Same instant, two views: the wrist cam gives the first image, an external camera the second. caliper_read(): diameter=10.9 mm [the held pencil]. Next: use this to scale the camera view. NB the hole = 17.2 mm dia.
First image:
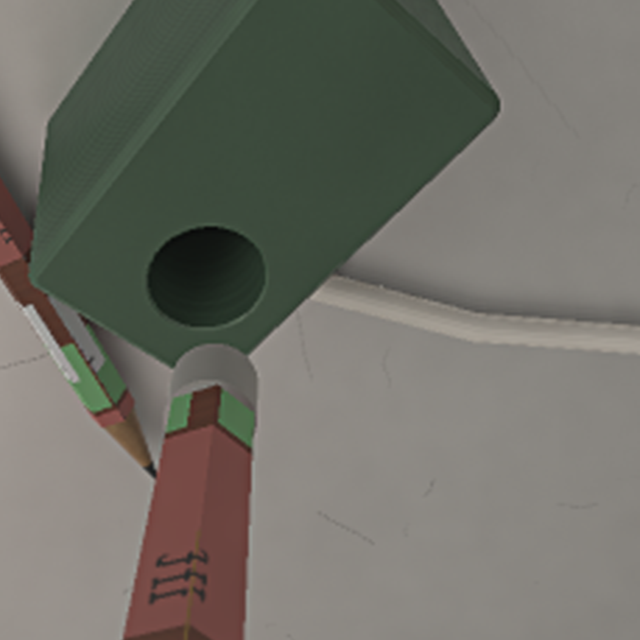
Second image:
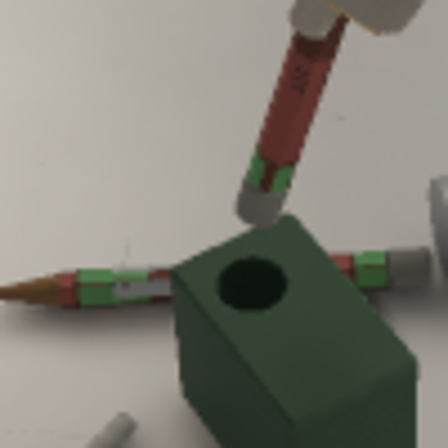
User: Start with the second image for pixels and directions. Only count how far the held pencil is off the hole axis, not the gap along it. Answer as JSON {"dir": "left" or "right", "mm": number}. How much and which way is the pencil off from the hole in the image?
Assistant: {"dir": "right", "mm": 2.1}
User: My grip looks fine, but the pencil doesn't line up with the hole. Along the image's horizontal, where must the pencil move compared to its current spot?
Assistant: To the left of it.
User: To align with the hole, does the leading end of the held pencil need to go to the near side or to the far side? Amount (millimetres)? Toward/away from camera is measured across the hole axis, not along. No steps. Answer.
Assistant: 0.2 mm to the far side
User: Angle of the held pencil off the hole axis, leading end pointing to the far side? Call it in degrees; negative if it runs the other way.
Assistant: -1
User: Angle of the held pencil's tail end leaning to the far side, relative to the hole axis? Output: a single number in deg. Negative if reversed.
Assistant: 1
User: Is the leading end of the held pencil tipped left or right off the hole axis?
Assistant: left
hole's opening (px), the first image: [207, 281]
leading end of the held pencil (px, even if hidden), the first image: [214, 380]
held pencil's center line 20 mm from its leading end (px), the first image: [204, 459]
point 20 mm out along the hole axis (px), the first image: [216, 367]
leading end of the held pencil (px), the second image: [256, 214]
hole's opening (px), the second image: [251, 283]
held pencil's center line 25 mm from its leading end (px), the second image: [281, 139]
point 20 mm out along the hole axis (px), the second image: [248, 228]
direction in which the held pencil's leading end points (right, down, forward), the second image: [-0.24, 0.68, 0.69]
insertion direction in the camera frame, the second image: [0.03, 0.68, 0.74]
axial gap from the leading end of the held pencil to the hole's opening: 25.1 mm
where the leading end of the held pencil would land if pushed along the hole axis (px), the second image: [260, 284]
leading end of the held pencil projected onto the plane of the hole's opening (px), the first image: [203, 269]
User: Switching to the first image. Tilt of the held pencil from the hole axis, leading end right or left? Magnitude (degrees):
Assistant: 6° right
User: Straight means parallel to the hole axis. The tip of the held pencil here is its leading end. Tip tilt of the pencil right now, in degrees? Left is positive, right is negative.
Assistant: -6°
